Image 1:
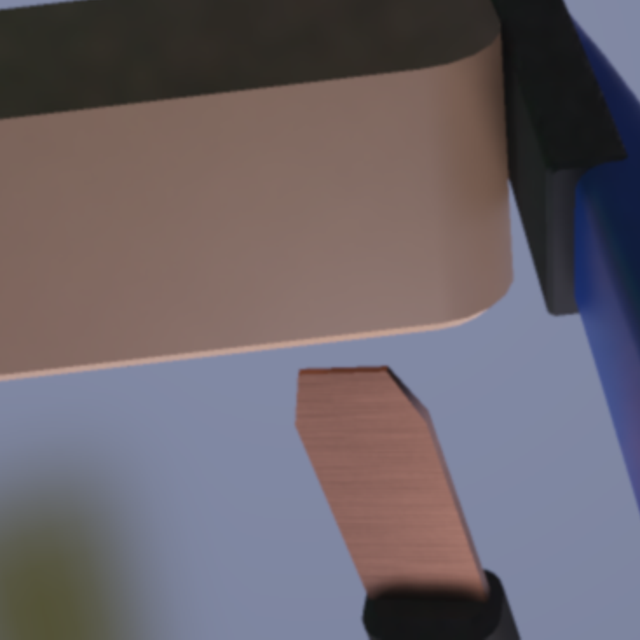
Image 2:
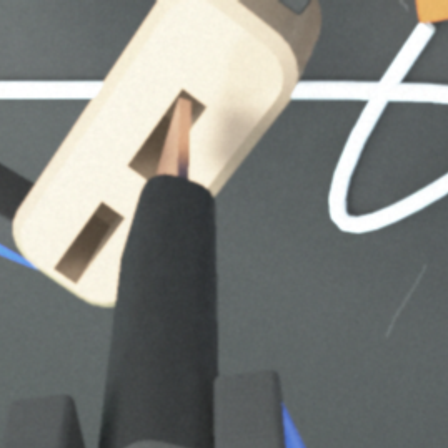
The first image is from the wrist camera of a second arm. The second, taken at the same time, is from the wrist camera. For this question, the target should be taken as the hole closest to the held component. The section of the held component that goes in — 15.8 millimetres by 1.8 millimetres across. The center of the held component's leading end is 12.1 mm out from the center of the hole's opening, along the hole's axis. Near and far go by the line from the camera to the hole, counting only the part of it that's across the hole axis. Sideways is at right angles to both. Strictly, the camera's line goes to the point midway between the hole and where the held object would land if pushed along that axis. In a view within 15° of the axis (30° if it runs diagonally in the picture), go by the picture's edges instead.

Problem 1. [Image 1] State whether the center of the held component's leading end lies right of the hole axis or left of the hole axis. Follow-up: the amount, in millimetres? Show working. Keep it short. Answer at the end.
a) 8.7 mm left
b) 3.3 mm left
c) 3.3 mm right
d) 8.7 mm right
Leading end at [342, 370], hole at [251, 285]
Gap along the axis ≈ 12.1 mm
Pushed straight in, it lands at [331, 278]
Its miss has a component of 80.3 px right
Scale that way ≈ 9.27 px/mm
Offset = 80.3 / 9.27 = 8.7 mm
=> d

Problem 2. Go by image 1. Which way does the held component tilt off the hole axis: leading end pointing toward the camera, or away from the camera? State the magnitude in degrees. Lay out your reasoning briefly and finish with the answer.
Leading end at [342, 370]
30 mm back along its center line: [406, 536]
If it were straight, that would be at [367, 571]
The difference has a component of 24.1 px away from the camera
At about 5.97 px/mm, that's 24.1 / 5.97 = 4.0 mm
Its rear end leans asin(4.0 / 30) = 8° that way, so its leading end points toward the camera
=> 8° toward

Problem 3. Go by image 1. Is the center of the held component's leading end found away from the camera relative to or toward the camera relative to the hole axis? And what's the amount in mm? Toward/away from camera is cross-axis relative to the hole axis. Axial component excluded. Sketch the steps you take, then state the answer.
Image 1: leading end at [342, 370], hole at [251, 285]
Image 2: leading end at [172, 127], hole at [166, 137]
Let g be the gap along the axis, d the offset away from image 1's camera, and s the offset to the right in image 1
s ≈ 8.7 mm
In image 1 it looks 10.9 mm out along the axis: 0.84 g - 0.54 d + 0.02 s = 10.9
In image 2 it looks 0.1 mm across the axis (right is positive): 0.99 d + 0.13 s = 0.1
Solving: g = 12.1 mm, d = -1.0 mm
=> 1.0 mm toward

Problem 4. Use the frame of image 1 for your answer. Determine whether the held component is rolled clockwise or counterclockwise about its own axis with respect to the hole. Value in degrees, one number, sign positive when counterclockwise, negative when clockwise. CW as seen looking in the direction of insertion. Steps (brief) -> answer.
Across its leading end, its midline runs from [298, 371] to [387, 368]
Matched to the hole, that would run from [297, 381] to [387, 358]
So it's rolled about 17° counterclockwise
=> 17
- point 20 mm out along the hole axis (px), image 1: [273, 431]
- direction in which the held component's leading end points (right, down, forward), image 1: [-0.28, -0.78, -0.56]
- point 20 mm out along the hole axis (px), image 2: [138, 185]
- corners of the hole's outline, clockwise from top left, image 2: [182, 87], [207, 106], [150, 183], [126, 165]
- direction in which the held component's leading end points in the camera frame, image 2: [-0.06, -0.58, 0.81]
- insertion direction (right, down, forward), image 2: [0.16, -0.62, 0.77]
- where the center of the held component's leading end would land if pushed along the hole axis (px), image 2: [189, 99]

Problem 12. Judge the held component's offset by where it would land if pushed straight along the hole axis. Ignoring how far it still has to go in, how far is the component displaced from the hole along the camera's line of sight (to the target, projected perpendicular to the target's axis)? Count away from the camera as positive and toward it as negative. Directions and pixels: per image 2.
-8.7 mm

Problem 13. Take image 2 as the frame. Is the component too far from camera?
No
